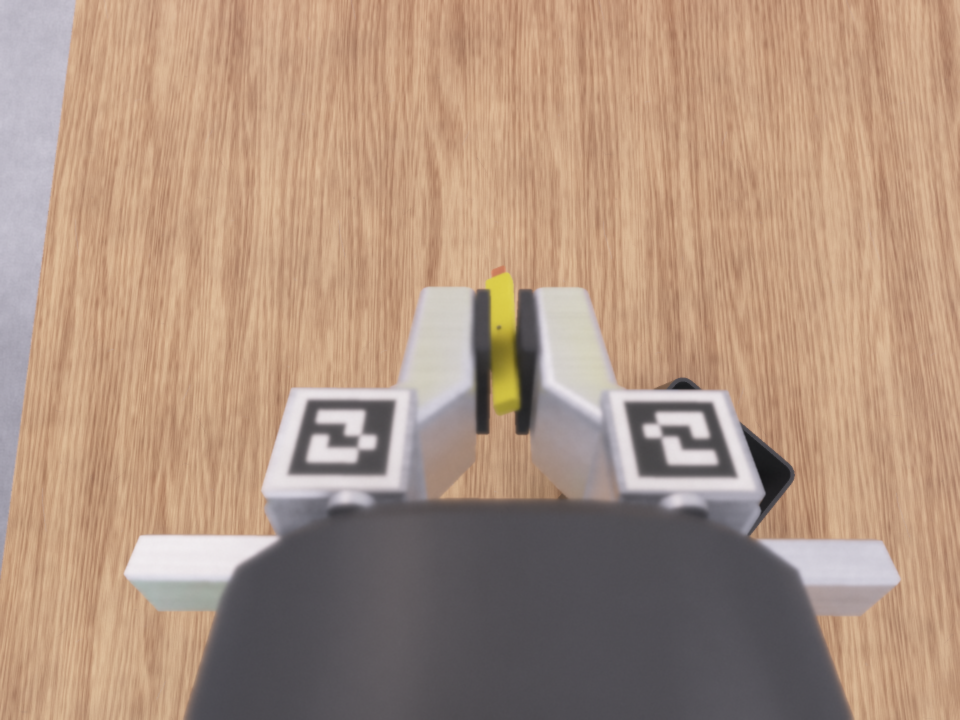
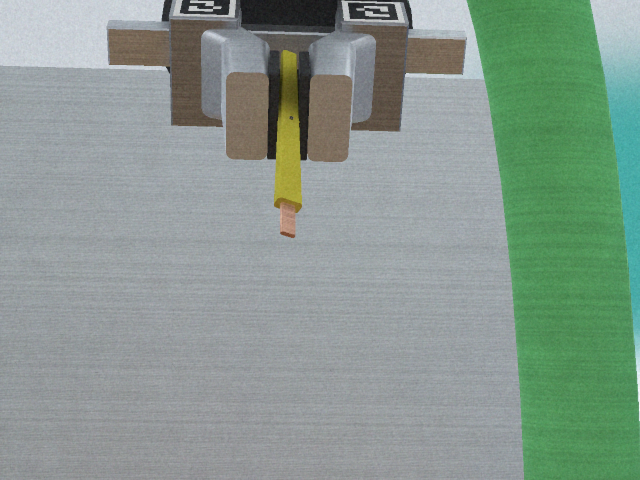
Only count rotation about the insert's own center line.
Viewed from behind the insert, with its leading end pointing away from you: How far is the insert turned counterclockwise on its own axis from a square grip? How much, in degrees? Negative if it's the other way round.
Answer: 23

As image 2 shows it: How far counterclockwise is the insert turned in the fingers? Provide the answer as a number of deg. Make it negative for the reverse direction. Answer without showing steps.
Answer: -23

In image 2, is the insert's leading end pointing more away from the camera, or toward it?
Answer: toward

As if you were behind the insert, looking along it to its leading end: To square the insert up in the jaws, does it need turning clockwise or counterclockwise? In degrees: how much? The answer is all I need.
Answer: 23 degrees clockwise

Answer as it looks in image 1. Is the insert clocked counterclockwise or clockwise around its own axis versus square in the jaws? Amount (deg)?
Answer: 23 degrees counterclockwise
